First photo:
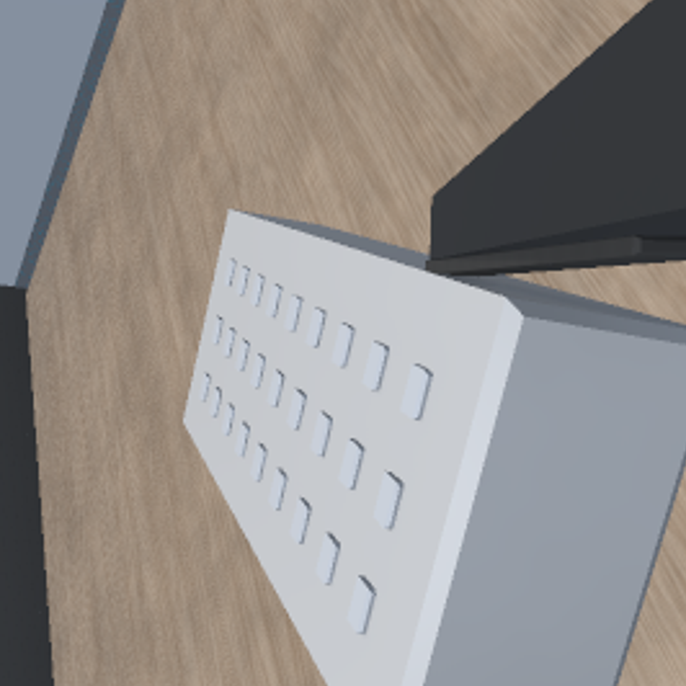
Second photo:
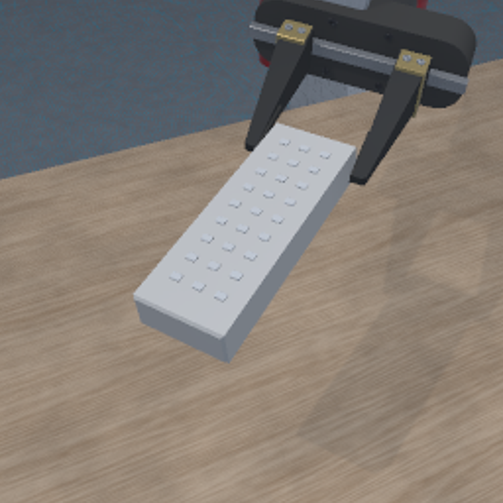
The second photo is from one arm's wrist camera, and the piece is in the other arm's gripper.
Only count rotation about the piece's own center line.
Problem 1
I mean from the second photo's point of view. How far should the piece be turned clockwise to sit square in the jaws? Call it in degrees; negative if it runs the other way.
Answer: 9
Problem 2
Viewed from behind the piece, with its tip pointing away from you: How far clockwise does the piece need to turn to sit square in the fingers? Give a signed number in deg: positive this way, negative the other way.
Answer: -9
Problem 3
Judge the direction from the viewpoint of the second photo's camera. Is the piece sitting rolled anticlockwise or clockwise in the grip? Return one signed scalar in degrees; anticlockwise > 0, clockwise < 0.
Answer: 9
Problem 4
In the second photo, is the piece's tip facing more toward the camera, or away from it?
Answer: toward
